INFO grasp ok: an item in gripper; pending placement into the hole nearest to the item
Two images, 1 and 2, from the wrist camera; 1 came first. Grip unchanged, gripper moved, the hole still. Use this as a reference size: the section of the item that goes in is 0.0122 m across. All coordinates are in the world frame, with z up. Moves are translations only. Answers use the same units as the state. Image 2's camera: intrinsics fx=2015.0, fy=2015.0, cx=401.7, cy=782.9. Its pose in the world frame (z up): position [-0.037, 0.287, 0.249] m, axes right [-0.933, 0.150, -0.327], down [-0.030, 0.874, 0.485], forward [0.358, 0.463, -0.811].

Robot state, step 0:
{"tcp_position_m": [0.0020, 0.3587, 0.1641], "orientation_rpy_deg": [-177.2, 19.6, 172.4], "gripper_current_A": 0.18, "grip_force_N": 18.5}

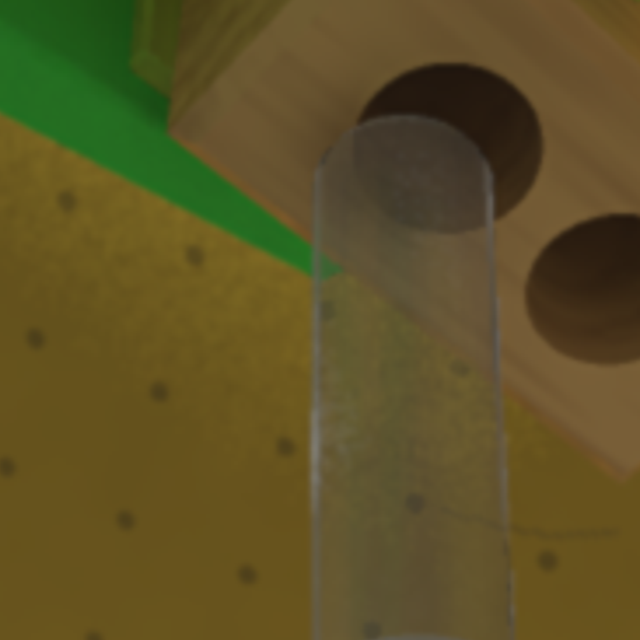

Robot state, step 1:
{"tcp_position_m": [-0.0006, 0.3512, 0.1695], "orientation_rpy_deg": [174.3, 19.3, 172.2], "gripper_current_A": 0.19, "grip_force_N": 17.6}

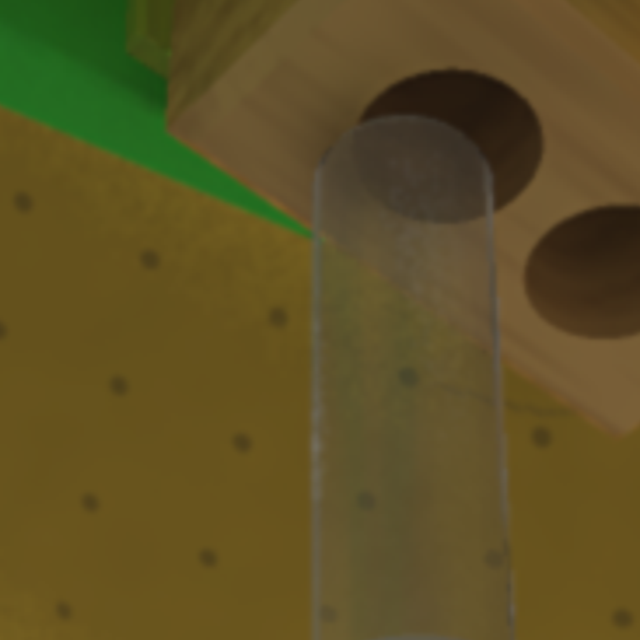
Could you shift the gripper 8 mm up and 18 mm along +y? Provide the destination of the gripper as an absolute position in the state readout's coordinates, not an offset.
[-0.0006, 0.3692, 0.1775]

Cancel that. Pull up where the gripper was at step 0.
[0.0020, 0.3587, 0.1641]
